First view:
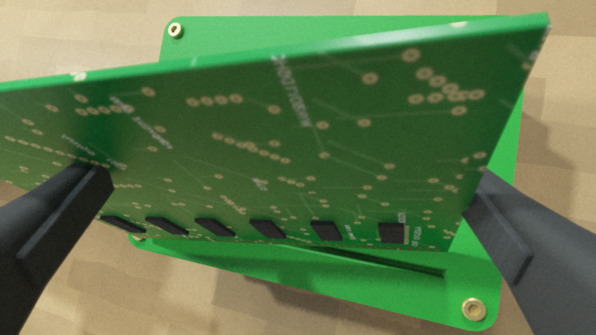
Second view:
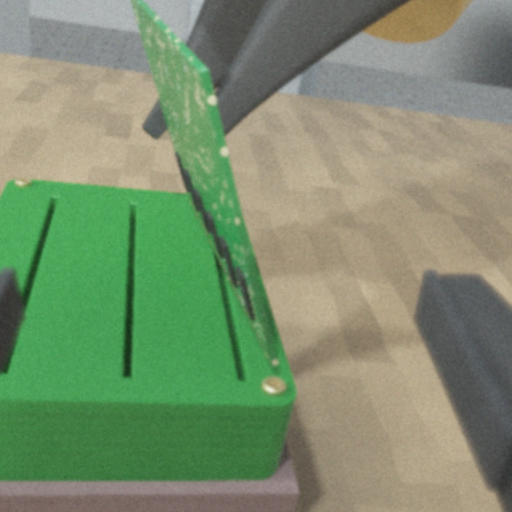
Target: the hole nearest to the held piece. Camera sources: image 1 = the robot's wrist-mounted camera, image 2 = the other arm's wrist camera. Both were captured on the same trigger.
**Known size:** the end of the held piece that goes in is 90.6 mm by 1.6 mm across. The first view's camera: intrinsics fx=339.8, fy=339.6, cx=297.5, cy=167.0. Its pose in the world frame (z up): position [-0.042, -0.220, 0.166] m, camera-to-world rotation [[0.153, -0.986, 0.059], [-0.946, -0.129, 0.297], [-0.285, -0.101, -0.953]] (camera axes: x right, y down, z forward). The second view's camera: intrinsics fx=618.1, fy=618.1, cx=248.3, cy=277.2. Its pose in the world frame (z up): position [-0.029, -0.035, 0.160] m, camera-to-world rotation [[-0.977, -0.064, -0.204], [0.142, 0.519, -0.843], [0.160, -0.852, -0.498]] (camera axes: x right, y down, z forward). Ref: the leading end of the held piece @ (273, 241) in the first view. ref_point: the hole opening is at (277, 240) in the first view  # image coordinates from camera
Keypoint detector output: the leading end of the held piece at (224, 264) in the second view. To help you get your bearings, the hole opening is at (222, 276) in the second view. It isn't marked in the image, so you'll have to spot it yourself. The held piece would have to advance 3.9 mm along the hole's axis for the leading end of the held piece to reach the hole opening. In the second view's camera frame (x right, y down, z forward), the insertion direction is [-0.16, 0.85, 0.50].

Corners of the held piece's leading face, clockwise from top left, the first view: (146, 233), (436, 245), (437, 252), (145, 238)
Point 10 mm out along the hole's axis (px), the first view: (265, 244)
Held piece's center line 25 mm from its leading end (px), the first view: (236, 210)
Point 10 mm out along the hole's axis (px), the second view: (227, 246)
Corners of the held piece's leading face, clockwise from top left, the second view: (189, 202), (194, 200), (275, 358), (268, 360)
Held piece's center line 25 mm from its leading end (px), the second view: (203, 188)
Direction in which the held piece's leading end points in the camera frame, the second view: [0.19, 0.79, 0.58]
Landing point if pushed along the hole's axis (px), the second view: (222, 276)
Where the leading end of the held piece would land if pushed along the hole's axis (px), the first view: (277, 240)
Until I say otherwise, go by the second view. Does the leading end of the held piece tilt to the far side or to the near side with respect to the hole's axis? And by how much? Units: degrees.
7° to the far side
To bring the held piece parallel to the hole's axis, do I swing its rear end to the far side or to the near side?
Far side
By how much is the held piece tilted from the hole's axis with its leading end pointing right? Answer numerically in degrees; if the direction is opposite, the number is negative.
20
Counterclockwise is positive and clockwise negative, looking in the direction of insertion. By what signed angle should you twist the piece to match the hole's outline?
-9°
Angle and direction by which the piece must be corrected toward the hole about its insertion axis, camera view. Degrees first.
9° clockwise
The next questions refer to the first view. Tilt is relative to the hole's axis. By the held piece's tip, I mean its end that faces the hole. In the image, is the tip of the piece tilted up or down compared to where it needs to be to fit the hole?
down
